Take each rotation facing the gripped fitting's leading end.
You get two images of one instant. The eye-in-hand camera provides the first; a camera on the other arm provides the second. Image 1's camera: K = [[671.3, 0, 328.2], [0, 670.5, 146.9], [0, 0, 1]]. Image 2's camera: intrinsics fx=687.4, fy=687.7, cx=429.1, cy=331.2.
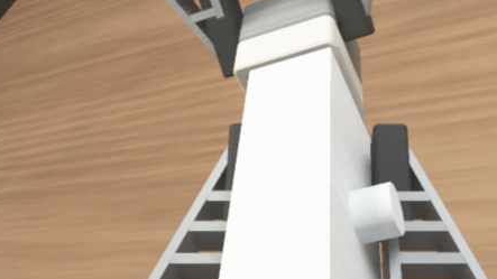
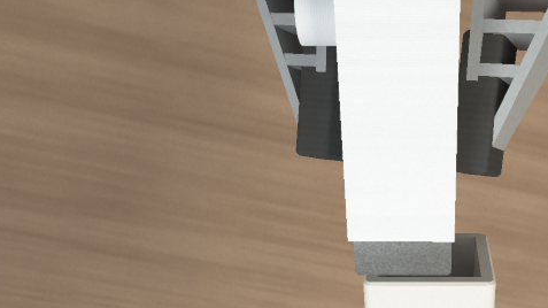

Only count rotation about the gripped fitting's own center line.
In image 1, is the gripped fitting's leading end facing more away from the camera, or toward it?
away
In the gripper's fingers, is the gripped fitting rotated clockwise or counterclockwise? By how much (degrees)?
clockwise, 21°
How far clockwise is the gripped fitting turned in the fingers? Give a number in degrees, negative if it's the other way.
21
